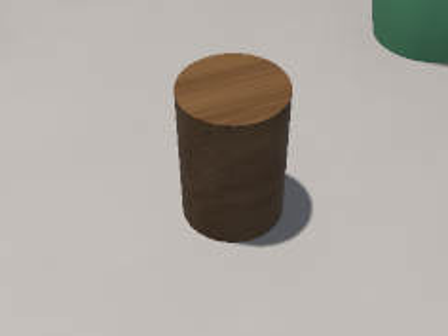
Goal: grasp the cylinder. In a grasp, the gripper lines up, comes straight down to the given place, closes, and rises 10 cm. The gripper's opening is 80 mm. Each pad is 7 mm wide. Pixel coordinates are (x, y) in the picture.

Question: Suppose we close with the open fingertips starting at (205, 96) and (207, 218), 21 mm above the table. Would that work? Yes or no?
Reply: Yes
